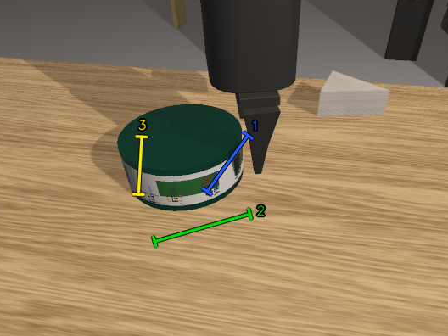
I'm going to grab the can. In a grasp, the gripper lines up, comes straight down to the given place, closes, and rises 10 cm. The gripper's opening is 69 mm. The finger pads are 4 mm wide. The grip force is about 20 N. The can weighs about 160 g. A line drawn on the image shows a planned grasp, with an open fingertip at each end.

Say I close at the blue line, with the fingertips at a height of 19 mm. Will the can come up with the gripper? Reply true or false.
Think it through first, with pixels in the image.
Open fingertips: [207, 191] and [248, 135]
Way in: clear.
The fingers overlap it by 16 mm from their tips.
They meet a corner or a slope.
That's too steep for friction to hold.
Answer: false
